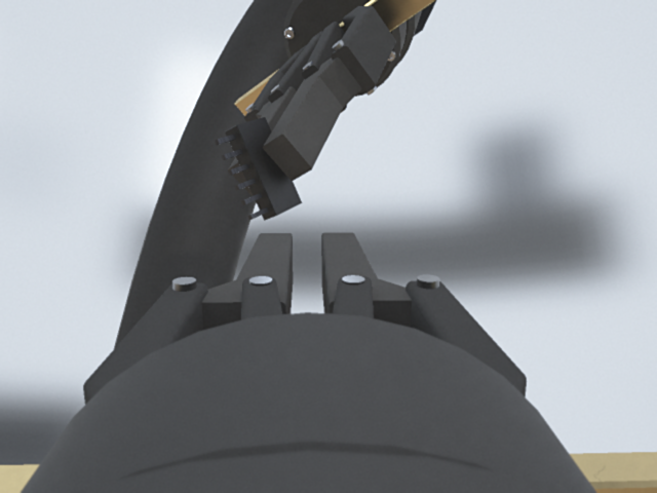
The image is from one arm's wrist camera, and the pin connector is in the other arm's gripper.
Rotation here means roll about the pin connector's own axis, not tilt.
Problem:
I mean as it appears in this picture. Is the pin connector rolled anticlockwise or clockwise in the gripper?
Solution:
Clockwise
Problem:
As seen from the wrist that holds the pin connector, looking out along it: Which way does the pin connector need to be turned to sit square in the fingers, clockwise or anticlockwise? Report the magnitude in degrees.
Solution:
Clockwise, 6°
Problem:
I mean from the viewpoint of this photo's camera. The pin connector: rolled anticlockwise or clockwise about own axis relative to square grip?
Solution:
Clockwise
